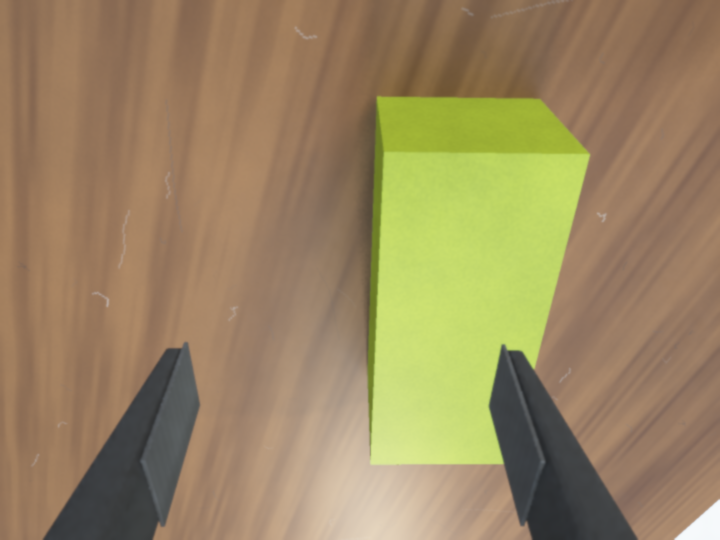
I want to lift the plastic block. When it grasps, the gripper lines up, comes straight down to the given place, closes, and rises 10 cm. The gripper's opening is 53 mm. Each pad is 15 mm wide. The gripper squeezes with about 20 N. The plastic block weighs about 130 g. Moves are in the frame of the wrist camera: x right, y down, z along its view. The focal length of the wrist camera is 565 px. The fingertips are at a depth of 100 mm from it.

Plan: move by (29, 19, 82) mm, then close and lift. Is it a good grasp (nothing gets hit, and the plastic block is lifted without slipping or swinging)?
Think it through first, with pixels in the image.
Open fingertips: (359, 384) and (523, 385)
Their height above the table: 11 mm
Way in: clear.
The fingers overlap it by 25 mm from their tips.
Width at the pads: 40 mm
Once gripped, the pads press on it head-on.
Weight: about 130 g
Center of mass: (448, 295), 44 mm horizontally from the middle of where it's gripped
The pads can hold that.
Answer: Yes.
